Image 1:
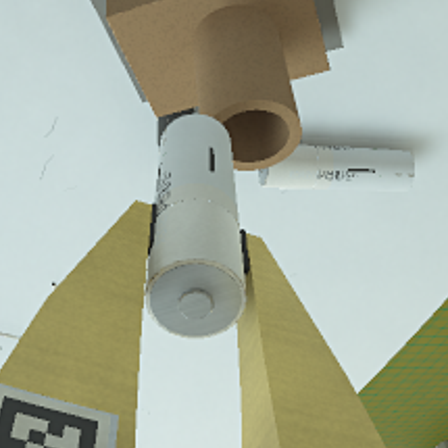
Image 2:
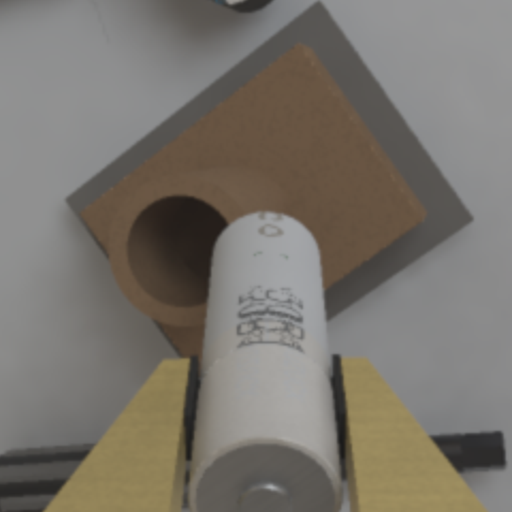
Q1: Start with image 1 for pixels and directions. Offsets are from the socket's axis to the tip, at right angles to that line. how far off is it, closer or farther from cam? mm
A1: closer, 7.6 mm

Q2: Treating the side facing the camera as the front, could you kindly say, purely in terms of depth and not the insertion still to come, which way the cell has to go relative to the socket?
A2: Toward the back

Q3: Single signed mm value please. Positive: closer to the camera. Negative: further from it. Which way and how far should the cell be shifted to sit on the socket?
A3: -7.6

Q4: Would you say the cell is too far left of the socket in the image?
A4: Yes

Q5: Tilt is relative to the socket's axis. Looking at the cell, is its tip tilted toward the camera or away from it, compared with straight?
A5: away

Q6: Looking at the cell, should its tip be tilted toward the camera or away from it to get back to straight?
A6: toward
